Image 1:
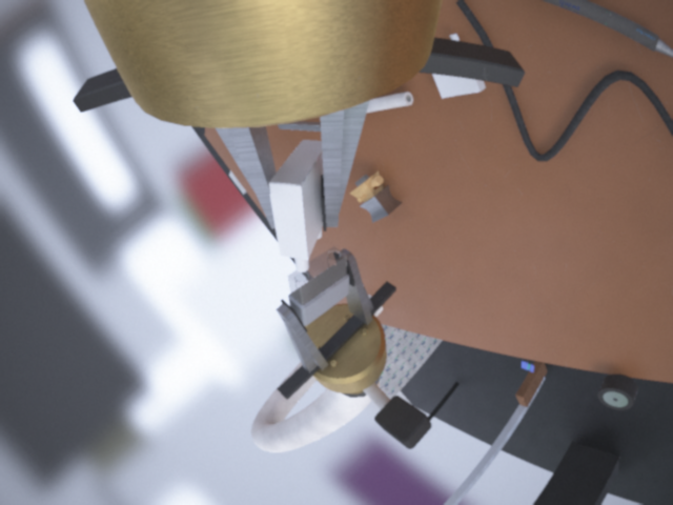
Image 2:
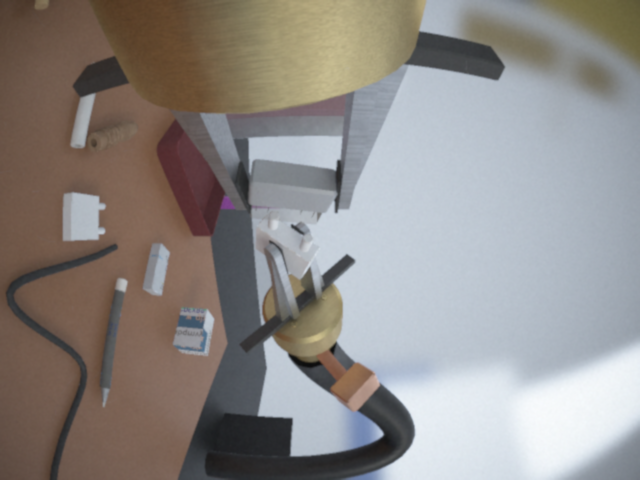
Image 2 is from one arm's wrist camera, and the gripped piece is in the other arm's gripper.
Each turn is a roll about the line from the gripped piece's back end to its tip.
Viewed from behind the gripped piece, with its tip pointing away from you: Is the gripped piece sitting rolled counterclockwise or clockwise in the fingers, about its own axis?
clockwise
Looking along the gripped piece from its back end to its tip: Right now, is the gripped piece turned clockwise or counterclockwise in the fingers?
clockwise
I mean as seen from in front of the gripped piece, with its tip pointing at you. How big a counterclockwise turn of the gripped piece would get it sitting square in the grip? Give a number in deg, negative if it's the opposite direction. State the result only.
-14
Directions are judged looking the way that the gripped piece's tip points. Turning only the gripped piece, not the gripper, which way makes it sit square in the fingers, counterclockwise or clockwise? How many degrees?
14° counterclockwise
